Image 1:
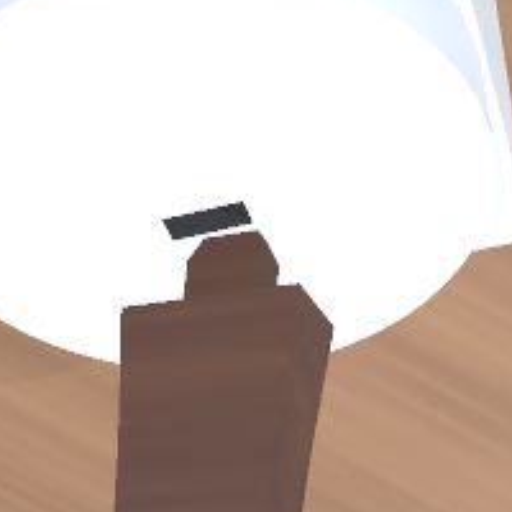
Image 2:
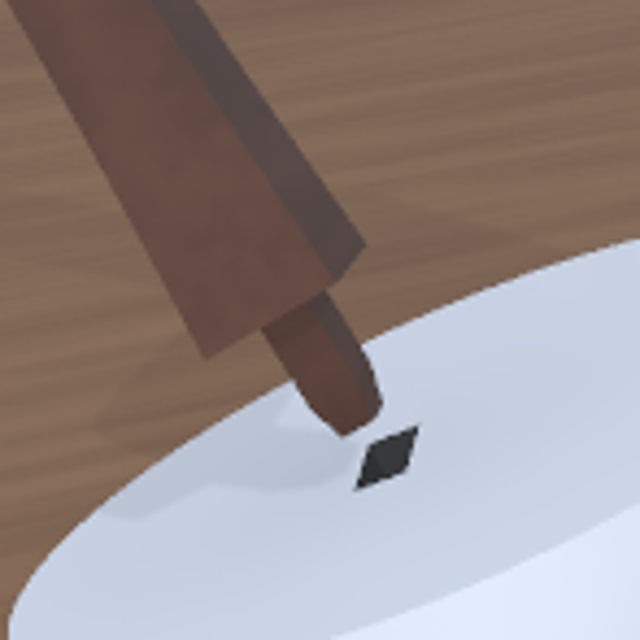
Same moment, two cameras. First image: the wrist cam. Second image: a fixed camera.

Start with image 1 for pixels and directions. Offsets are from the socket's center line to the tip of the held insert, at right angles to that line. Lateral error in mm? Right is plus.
2.8 mm

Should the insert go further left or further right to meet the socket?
left

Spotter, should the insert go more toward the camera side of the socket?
No

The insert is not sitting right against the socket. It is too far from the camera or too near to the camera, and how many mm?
Too near to the camera, by 1.4 mm.

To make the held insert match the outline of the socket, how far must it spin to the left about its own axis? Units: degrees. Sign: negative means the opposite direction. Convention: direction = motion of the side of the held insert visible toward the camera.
-5

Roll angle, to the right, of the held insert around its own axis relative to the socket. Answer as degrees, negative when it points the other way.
-5

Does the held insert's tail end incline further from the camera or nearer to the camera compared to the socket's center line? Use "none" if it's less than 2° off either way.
further

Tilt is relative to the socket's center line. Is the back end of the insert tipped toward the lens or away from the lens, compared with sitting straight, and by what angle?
Away from the lens, 10°

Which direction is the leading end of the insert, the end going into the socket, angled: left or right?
right

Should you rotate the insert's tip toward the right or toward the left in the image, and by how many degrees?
Toward the left, 5°

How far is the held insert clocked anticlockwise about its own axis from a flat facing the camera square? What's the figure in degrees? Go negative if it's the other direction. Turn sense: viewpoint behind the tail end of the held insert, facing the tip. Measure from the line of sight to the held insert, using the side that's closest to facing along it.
+27
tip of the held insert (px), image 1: (235, 239)
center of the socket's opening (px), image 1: (207, 221)
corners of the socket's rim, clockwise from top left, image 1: (161, 219), (242, 201), (253, 223), (173, 240)
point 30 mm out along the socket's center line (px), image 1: (204, 474)
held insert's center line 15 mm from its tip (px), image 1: (221, 376)
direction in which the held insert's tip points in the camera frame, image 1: [0.09, -0.90, 0.42]
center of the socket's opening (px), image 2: (387, 457)
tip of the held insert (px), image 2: (363, 421)
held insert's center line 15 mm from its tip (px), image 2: (234, 213)
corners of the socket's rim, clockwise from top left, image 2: (369, 443), (419, 424), (406, 471), (353, 492)
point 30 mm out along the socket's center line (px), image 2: (178, 30)
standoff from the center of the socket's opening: 0.0036 m
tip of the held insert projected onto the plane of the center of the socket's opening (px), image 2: (388, 472)
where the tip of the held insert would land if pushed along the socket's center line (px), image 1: (235, 211)

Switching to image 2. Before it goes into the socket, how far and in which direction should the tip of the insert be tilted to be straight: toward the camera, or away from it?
10° away from the camera
